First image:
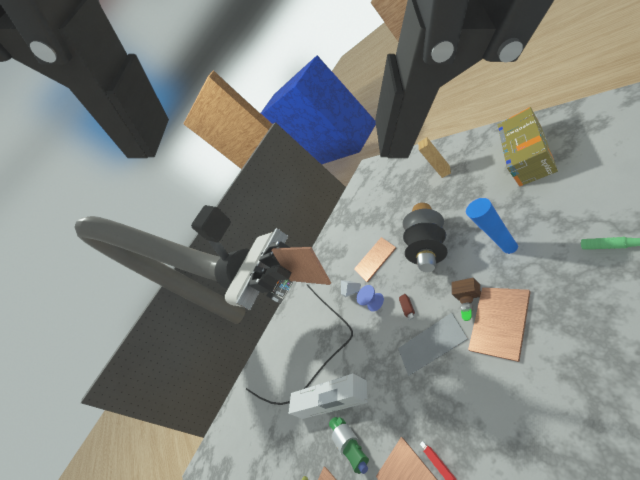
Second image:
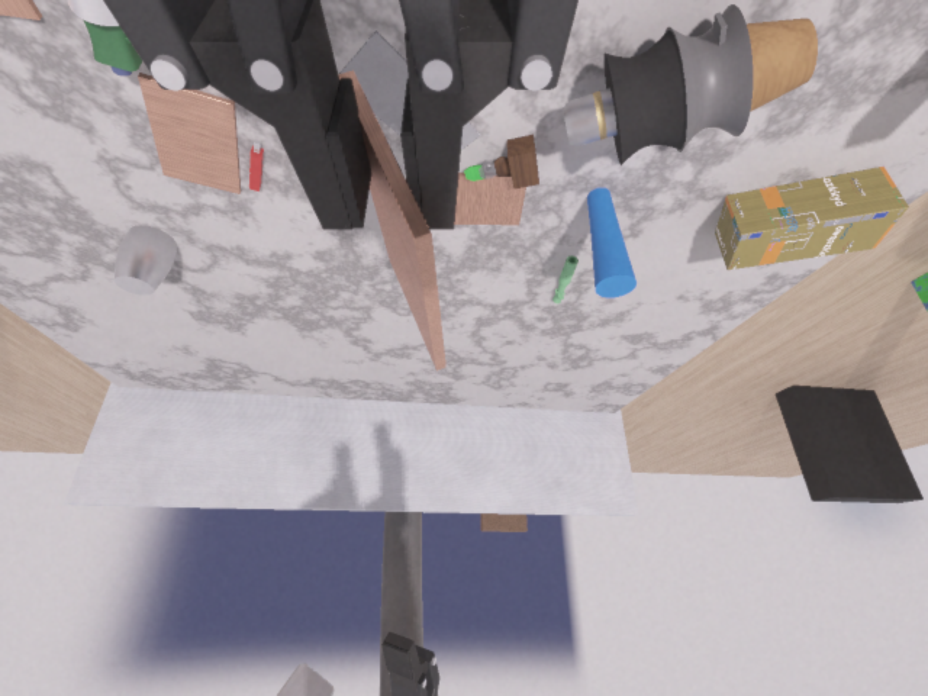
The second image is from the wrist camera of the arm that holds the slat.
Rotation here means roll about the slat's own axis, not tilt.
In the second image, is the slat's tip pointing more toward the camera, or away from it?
away
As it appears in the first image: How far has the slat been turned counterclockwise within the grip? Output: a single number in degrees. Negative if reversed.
-23
